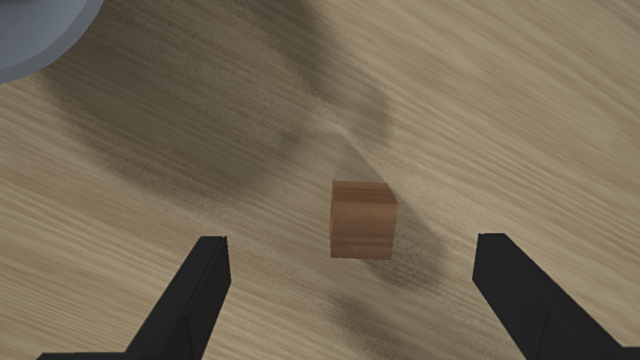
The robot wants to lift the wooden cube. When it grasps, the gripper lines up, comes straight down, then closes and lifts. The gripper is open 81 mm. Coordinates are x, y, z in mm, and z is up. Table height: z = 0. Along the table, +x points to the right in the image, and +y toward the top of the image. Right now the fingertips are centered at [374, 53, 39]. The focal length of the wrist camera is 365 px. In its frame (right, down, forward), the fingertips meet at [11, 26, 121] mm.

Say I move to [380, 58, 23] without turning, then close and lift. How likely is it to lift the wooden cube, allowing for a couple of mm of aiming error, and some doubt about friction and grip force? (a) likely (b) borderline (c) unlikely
b
